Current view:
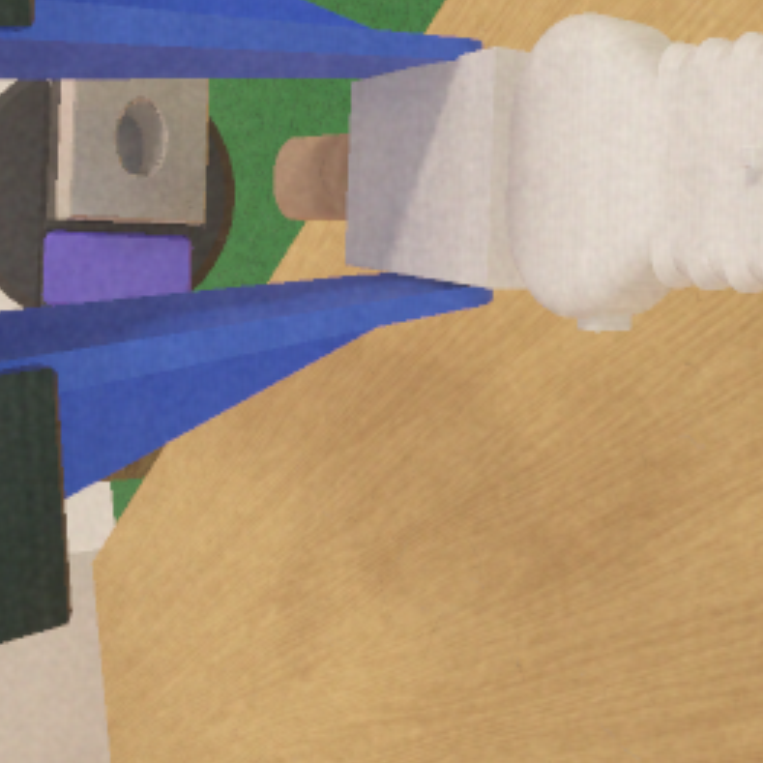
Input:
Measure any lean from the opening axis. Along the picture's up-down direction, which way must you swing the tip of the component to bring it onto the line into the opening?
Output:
Downward
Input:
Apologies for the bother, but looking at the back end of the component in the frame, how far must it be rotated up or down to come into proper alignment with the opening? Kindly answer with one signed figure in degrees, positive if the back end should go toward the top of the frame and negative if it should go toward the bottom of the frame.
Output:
+2°
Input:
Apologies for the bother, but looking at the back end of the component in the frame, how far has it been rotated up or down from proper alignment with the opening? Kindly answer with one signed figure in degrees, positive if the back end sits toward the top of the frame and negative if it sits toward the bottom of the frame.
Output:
-2°
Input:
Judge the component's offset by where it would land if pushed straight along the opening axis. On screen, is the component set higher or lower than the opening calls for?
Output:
lower
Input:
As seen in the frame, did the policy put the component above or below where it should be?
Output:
Below
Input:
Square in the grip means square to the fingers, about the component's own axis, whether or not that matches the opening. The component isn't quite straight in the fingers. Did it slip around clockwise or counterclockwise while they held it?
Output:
It slipped around clockwise, 6 degrees.
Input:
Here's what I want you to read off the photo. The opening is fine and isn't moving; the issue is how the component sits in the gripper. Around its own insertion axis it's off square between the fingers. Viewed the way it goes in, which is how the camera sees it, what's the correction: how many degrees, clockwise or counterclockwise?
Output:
6 degrees counterclockwise
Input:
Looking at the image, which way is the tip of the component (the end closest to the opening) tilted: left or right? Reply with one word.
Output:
left
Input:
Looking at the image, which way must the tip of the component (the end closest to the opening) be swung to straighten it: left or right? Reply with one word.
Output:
right
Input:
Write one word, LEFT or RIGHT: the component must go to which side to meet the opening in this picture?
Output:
LEFT
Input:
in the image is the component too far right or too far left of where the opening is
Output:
too far right
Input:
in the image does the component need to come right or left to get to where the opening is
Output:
left
